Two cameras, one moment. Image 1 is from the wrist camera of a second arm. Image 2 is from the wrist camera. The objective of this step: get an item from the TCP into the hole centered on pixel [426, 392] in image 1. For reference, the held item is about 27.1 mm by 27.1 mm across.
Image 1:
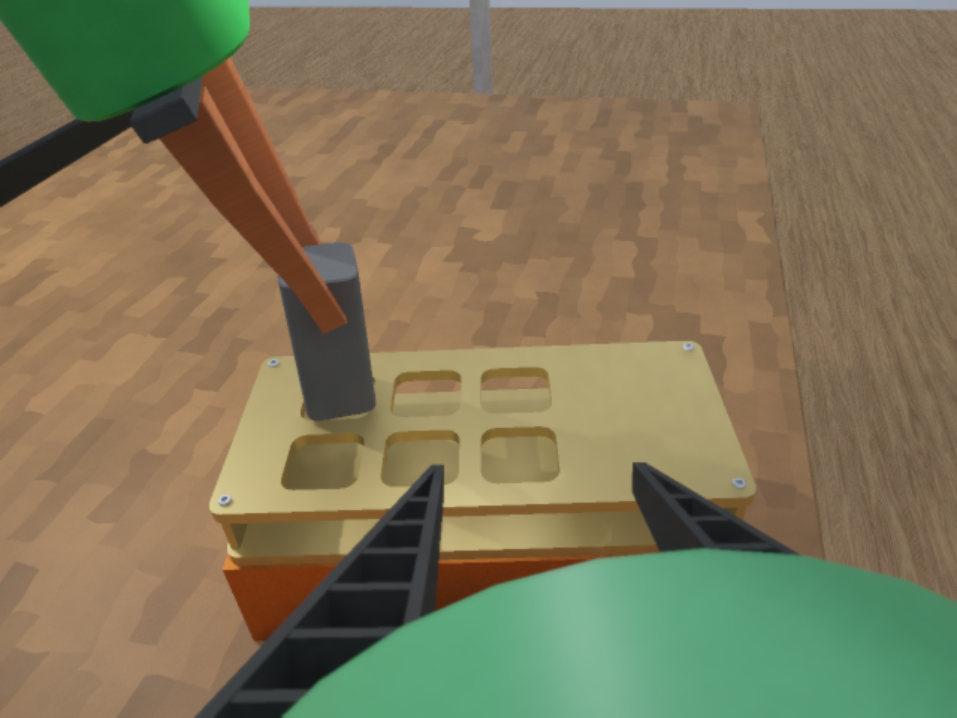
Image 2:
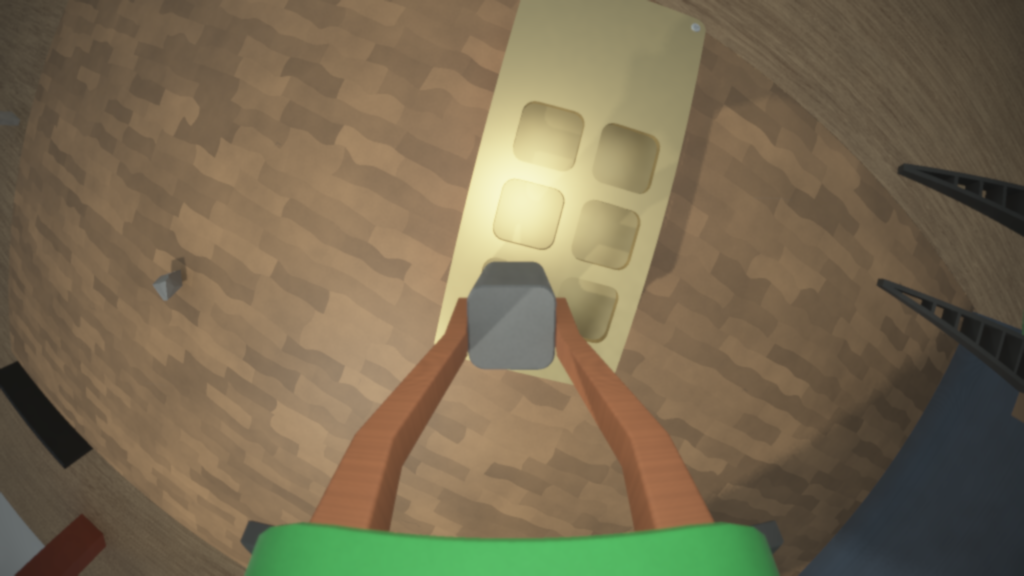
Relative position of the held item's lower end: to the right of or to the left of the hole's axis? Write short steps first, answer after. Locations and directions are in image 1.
Tip at [339, 395], hole at [426, 392]
Gap along the axis ≈ 2.0 mm
Pushed straight in, it lands at [340, 399]
Its miss has a component of 86.0 px left
Scale that way ≈ 2.51 px/mm
Offset = 86.0 / 2.51 = 34.3 mm
Answer: Left
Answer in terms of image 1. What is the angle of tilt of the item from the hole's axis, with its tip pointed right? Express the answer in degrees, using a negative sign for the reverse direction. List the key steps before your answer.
Tip at [339, 395]
50 mm back along its center line: [321, 289]
If it were straight, that would be at [316, 290]
The difference has a component of 5.0 px right
At about 2.84 px/mm, that's 5.0 / 2.84 = 1.8 mm
Its tail end leans asin(1.8 / 50) = 2° that way, so its tip points left
Answer: -2
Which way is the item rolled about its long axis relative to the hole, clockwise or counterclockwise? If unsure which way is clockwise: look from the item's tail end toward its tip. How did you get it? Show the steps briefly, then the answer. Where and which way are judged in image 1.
Across its tip, its midline runs from [307, 401] to [371, 390]
Matched to the hole, that would run from [307, 396] to [372, 395]
So it's rolled about 14° counterclockwise
Answer: Counterclockwise
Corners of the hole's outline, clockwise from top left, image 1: [395, 372], [461, 369], [460, 415], [388, 417]
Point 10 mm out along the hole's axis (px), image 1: [424, 373]
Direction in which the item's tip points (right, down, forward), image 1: [0.02, 0.79, 0.61]
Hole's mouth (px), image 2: [528, 214]
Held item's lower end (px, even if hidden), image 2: [513, 291]
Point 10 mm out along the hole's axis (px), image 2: [529, 215]
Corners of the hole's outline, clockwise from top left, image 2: [505, 175], [567, 191], [551, 252], [489, 237]
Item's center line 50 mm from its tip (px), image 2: [512, 319]
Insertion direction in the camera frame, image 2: [0.02, -0.21, 0.98]
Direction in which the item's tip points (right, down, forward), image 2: [0.02, -0.18, 0.98]
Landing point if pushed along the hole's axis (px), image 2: [513, 290]
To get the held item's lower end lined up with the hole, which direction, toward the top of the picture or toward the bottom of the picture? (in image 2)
Up
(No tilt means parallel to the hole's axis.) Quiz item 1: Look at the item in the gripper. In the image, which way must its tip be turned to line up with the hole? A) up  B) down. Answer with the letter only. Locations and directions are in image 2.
A
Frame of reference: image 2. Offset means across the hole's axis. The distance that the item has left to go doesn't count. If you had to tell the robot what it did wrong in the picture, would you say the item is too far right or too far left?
I'd say it's too far left.
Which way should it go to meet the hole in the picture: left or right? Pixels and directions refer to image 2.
Right
